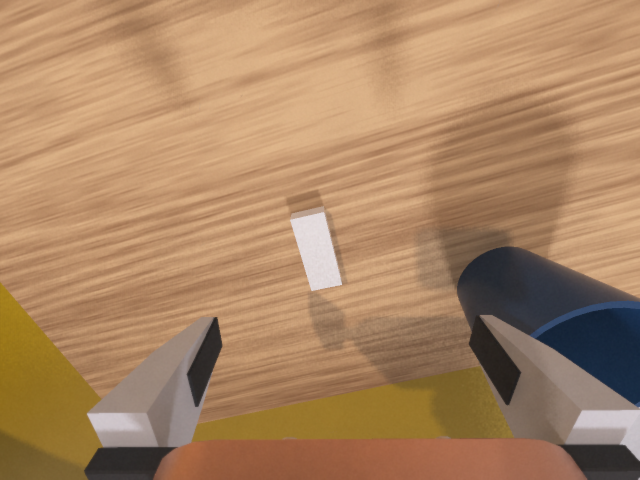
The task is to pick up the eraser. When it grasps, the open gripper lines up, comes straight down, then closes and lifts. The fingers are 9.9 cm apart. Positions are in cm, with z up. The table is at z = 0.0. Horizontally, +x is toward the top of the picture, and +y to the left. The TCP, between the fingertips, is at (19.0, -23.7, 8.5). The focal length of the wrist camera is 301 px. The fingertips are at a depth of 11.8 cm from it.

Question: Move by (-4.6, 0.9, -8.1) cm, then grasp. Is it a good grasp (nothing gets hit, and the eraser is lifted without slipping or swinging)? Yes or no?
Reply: No
